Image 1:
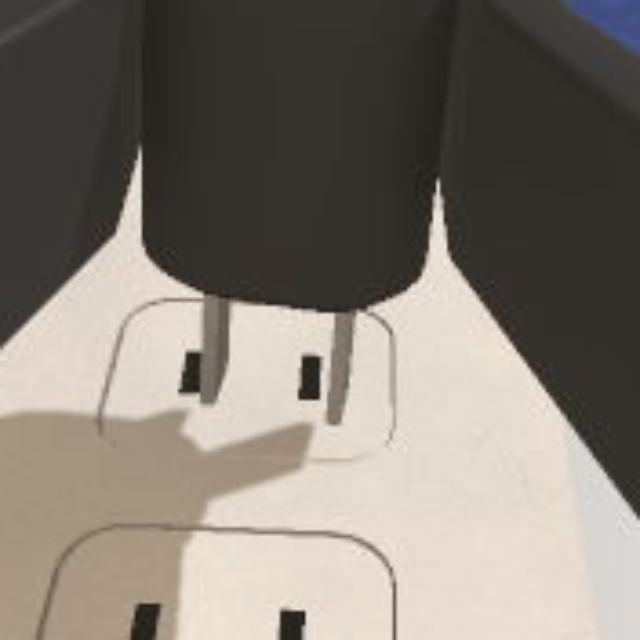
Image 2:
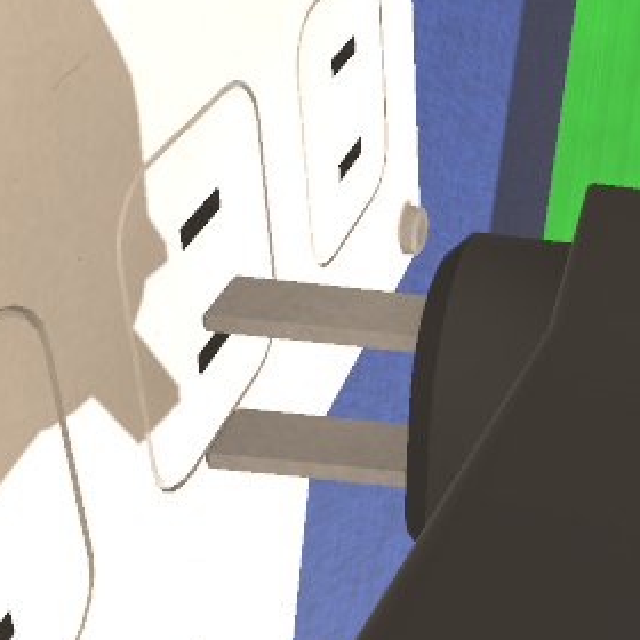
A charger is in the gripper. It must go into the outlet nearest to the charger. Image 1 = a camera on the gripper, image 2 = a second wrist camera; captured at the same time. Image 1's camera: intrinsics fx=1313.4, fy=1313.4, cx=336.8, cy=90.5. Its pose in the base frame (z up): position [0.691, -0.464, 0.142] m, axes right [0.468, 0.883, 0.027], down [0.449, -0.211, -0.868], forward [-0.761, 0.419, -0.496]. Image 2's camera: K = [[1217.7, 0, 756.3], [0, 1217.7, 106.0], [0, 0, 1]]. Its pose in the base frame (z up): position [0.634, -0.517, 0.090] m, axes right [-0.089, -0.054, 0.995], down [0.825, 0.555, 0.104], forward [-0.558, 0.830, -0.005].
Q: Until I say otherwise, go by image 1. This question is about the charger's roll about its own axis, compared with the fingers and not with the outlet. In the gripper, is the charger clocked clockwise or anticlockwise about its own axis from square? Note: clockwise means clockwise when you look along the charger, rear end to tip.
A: Clockwise
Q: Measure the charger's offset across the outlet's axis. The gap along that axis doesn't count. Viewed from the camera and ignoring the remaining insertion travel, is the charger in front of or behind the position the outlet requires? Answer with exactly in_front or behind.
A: in_front
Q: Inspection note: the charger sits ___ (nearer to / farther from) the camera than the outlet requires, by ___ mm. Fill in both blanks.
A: Nearer to, 7.7 mm
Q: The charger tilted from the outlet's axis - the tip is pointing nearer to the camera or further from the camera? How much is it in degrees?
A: 3° nearer
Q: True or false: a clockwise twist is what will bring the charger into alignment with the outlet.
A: False
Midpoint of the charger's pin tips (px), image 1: [275, 397]
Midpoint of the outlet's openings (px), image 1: [251, 374]
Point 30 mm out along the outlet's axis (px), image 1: [249, 137]
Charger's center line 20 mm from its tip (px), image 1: [286, 230]
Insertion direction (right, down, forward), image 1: [-0.03, 0.87, 0.50]
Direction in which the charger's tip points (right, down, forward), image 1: [-0.07, 0.89, 0.44]
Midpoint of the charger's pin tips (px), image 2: [218, 370]
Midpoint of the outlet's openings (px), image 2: [209, 281]
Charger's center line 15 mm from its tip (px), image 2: [405, 389]
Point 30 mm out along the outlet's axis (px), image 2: [558, 318]
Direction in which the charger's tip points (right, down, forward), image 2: [-0.99, -0.12, -0.07]
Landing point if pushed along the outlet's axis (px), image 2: [171, 365]
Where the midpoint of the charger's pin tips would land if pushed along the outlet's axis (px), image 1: [275, 425]
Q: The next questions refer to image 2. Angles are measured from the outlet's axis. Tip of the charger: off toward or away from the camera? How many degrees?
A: Toward, 4°
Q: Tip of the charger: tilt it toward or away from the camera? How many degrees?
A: Away, 4°
